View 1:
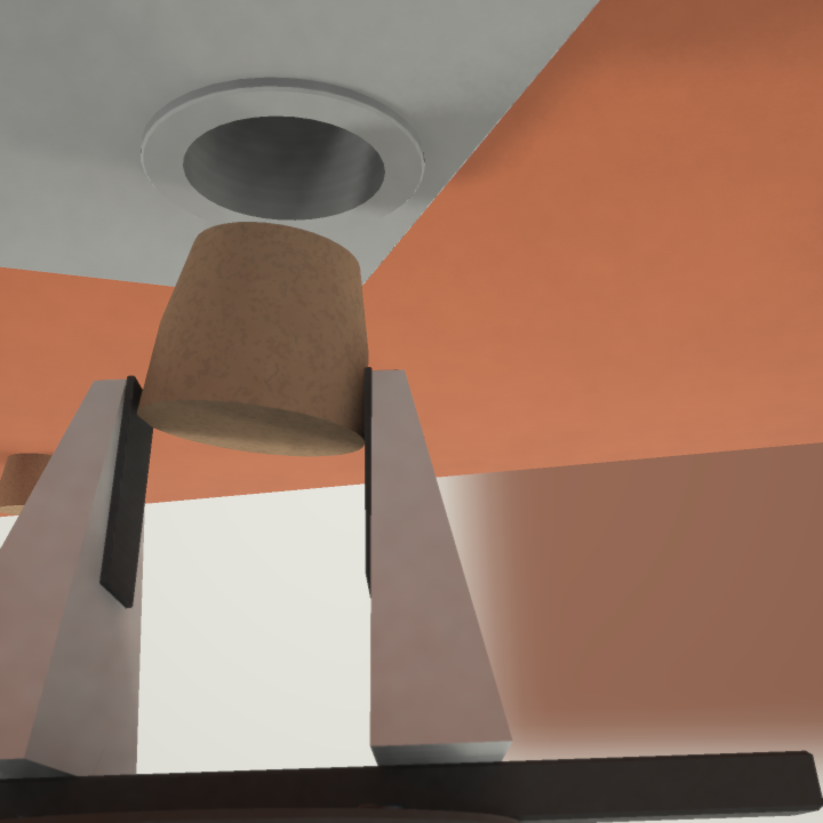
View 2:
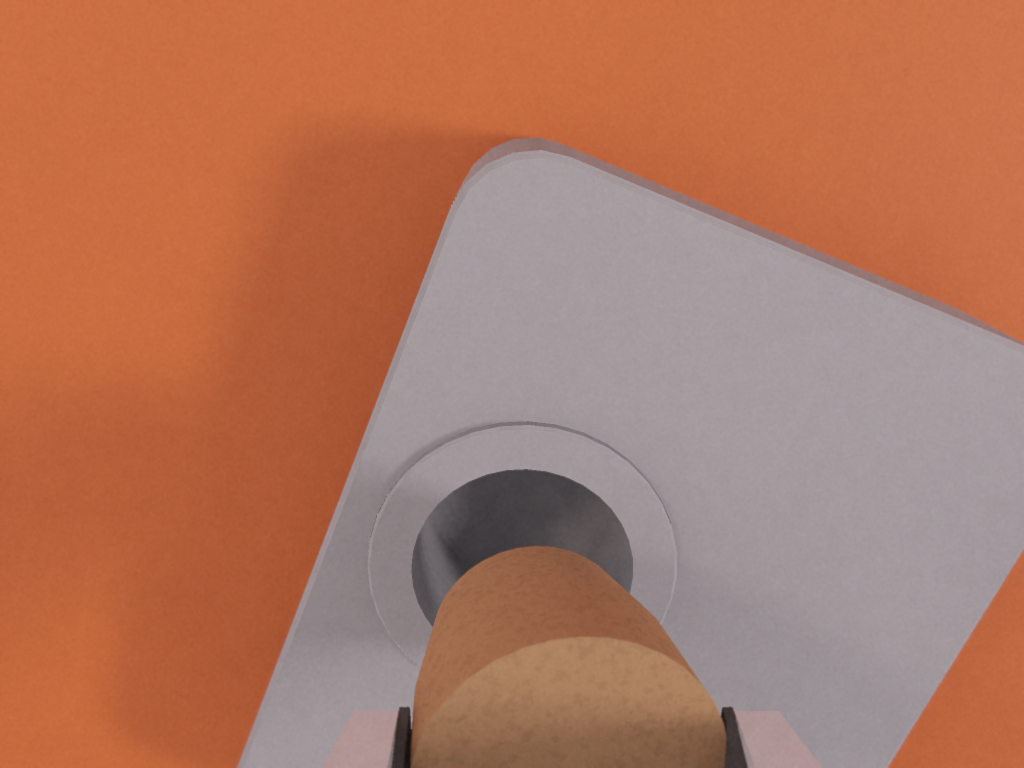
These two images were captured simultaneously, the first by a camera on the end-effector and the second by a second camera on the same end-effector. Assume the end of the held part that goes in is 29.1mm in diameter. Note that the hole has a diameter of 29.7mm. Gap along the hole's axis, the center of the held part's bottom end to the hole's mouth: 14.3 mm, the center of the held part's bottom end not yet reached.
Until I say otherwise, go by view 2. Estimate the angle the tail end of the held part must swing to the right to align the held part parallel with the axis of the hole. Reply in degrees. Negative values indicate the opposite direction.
-8
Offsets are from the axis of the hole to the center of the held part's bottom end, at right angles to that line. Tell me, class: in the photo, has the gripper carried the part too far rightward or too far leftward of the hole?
It has carried it too far rightward.
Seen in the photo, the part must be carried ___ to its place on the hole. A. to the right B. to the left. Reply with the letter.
B
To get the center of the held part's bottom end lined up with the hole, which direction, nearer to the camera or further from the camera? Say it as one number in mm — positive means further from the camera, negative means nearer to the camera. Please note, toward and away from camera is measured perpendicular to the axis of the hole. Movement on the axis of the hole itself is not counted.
-0.9
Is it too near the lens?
No
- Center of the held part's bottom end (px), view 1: (277, 259)
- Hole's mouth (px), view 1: (285, 173)
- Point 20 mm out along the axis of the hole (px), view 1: (285, 298)
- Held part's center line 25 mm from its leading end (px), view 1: (253, 428)
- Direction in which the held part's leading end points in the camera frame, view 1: [0.10, -0.96, 0.25]
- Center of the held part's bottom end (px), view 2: (531, 636)
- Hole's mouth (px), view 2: (522, 572)
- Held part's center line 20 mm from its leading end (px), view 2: (561, 743)
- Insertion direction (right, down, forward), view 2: [0.00, -0.30, 0.95]
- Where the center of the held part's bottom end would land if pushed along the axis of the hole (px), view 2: (529, 577)
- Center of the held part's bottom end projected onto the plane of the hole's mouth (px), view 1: (278, 171)
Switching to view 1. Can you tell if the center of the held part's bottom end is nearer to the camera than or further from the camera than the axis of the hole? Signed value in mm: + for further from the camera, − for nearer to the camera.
-0.7
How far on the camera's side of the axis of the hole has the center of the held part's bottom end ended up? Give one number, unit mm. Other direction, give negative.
+0.7
